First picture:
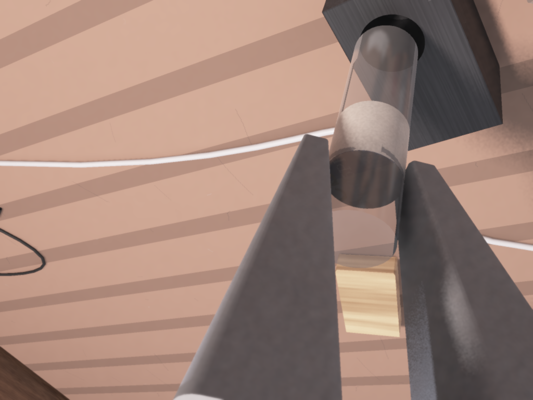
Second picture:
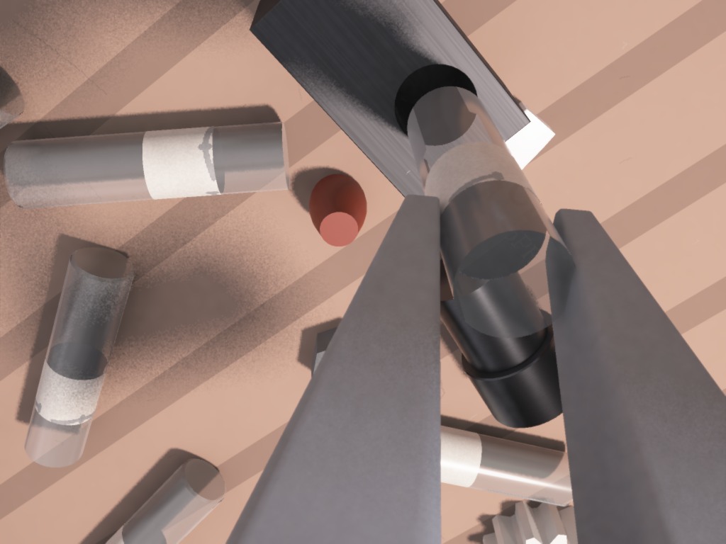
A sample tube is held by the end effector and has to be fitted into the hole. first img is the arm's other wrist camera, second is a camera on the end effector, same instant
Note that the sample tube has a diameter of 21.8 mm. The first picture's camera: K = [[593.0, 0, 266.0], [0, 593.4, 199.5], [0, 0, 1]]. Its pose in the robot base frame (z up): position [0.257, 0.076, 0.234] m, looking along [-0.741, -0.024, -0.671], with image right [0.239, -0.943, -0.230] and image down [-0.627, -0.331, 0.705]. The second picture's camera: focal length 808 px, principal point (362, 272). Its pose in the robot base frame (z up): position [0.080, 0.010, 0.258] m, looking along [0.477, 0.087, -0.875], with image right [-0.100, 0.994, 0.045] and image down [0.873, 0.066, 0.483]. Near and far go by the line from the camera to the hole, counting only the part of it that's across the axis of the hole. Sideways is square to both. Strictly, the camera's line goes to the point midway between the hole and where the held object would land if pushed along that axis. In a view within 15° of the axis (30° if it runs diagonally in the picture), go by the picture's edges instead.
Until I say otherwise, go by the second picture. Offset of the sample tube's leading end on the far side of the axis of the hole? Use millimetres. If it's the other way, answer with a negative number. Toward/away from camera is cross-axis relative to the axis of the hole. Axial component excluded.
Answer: +2.8
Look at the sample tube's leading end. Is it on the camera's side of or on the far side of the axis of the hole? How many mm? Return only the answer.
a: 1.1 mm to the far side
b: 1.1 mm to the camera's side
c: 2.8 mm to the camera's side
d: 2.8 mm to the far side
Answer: d
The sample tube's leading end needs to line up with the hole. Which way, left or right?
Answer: left
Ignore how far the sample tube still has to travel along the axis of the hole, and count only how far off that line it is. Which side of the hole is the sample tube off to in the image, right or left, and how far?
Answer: Right, 0.7 mm
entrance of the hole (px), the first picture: (391, 44)
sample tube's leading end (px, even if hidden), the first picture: (385, 52)
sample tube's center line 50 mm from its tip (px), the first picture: (369, 145)
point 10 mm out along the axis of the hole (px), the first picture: (389, 59)
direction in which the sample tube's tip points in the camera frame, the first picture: [0.23, -0.70, 0.67]
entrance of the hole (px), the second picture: (436, 105)
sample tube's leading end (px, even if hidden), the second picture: (447, 125)
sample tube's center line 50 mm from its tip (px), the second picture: (479, 200)
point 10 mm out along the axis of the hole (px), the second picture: (440, 117)
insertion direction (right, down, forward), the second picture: [-0.04, -0.48, 0.87]
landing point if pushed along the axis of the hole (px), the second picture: (442, 113)
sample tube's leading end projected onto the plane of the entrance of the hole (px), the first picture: (388, 37)
